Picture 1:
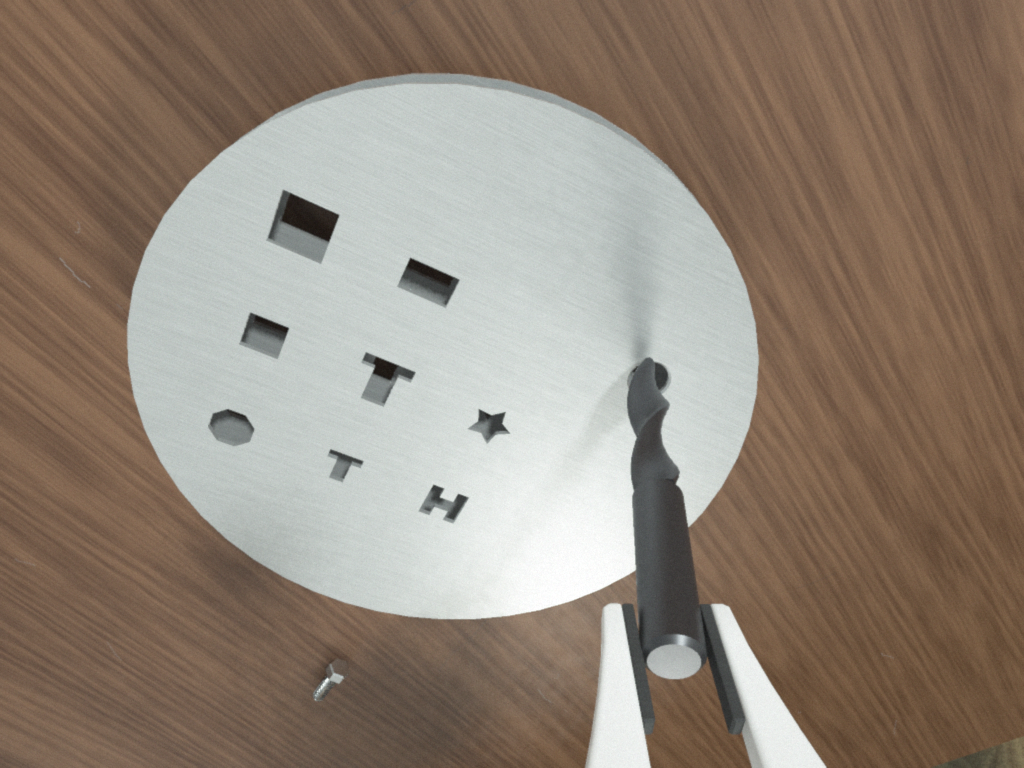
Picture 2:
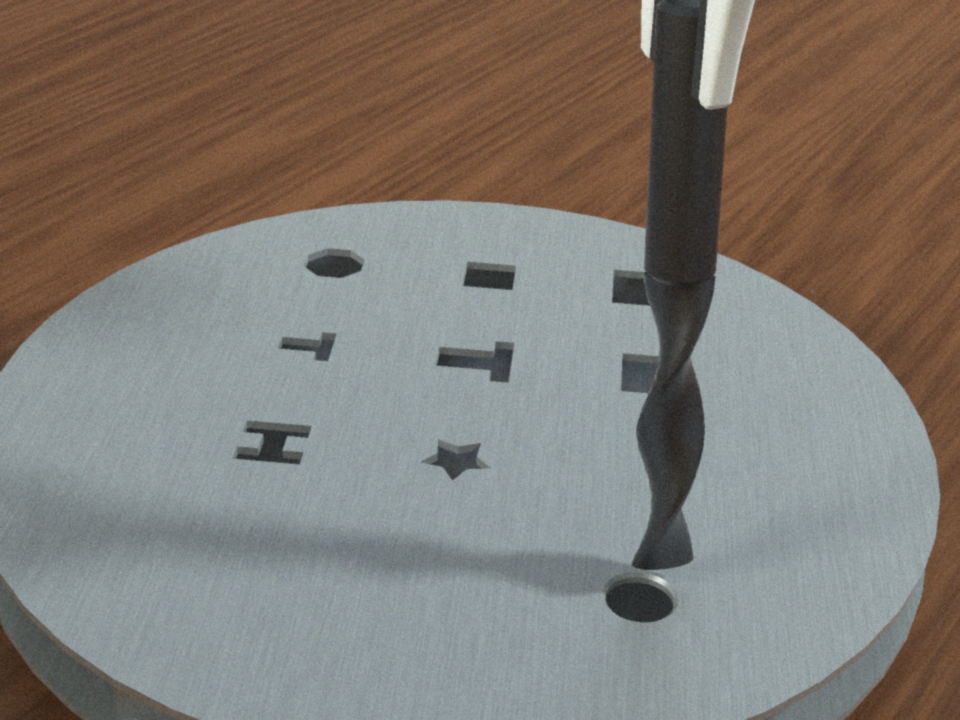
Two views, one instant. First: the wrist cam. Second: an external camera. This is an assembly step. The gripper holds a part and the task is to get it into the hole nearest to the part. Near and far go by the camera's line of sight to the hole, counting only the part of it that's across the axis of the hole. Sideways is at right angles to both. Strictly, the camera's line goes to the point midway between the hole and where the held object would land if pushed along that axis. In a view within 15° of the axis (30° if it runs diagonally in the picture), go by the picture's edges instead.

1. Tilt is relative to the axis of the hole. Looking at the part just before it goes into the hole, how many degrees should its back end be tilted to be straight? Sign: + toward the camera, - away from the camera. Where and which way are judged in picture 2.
+6°
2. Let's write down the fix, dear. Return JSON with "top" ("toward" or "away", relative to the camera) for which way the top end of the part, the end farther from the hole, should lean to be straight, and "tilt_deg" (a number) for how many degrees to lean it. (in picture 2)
{"top": "toward", "tilt_deg": 6}
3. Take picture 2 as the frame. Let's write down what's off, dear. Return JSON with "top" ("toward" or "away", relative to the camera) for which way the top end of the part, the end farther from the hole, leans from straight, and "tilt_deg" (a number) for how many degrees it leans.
{"top": "away", "tilt_deg": 6}
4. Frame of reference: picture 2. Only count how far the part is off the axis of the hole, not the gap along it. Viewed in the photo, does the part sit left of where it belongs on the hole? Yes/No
No
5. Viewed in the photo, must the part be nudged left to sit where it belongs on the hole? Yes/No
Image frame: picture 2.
Yes
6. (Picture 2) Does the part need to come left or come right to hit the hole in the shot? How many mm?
Left, 3.4 mm
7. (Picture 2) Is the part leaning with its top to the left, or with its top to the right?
Top to the left
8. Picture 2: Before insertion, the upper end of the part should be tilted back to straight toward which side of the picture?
Right
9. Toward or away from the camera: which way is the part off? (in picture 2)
Away from the camera
